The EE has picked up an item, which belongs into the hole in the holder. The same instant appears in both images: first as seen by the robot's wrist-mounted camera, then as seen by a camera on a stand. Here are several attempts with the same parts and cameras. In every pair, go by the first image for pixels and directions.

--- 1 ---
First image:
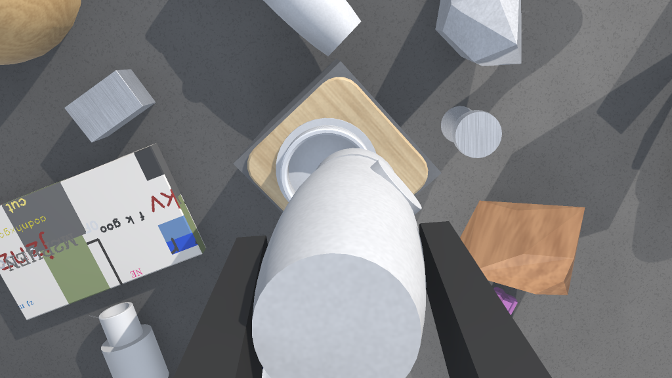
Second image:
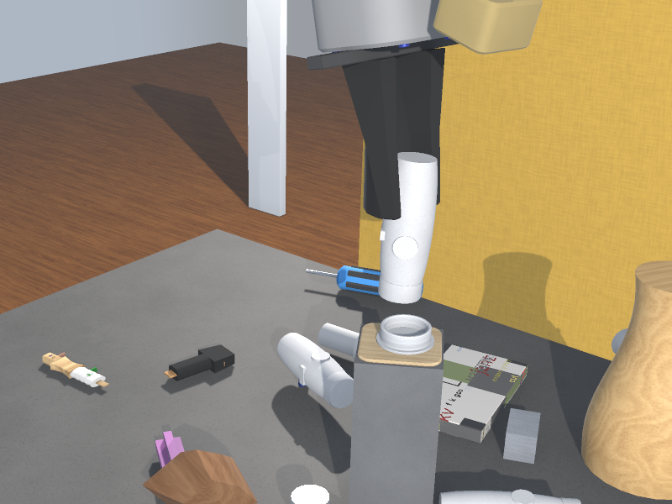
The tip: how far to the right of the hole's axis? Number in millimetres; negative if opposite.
+7.0
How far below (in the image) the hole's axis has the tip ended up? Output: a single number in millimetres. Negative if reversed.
-0.4
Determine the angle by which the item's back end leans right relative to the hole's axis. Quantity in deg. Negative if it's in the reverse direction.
-4
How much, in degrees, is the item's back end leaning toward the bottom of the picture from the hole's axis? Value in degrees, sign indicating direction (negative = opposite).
-1
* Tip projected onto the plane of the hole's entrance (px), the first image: (351,174)
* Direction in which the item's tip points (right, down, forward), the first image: [0.06, -0.23, 0.97]

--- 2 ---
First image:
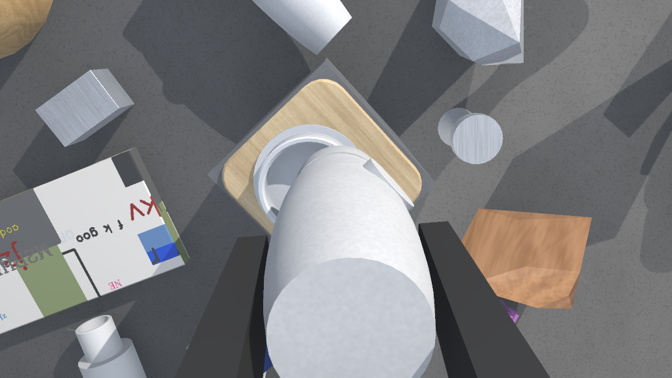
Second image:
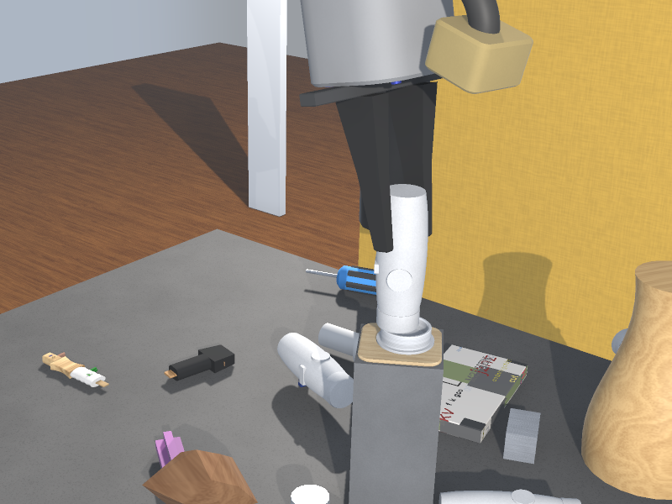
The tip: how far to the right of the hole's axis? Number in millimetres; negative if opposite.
+7.8
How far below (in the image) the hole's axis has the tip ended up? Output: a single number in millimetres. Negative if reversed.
-1.0
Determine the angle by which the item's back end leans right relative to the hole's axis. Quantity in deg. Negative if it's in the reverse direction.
0
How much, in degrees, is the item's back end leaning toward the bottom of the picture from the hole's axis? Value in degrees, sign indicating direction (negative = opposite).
0
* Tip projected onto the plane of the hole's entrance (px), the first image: (339,185)
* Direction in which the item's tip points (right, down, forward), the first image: [-0.01, -0.24, 0.97]
